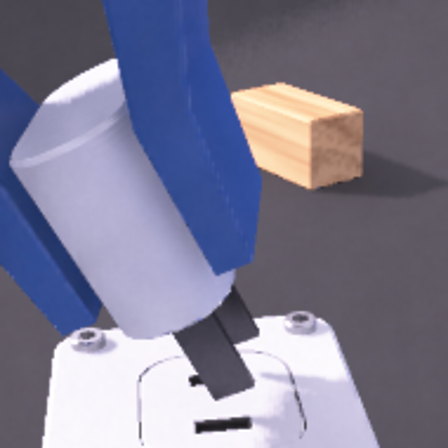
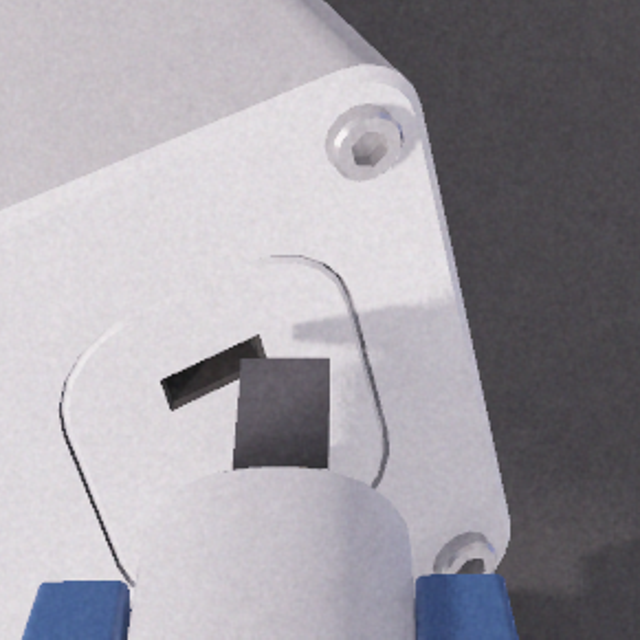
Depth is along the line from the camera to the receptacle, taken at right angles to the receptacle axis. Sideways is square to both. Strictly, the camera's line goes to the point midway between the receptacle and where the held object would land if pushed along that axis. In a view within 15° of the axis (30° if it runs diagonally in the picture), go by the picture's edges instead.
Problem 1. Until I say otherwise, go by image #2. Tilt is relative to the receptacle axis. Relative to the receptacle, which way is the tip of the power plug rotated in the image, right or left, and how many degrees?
Right, 24 degrees
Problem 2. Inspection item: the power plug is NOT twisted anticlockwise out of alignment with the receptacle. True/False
True
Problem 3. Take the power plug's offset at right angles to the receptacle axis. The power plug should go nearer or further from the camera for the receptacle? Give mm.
Further, 2 mm.
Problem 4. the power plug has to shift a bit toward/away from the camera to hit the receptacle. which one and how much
away, 2 mm
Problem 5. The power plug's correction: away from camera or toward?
Away from the camera.
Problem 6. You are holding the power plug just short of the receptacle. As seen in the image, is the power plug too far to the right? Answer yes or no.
Yes
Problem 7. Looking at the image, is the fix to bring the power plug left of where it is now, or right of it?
The fix is to bring it left.
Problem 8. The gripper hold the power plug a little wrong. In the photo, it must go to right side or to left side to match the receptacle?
Left side
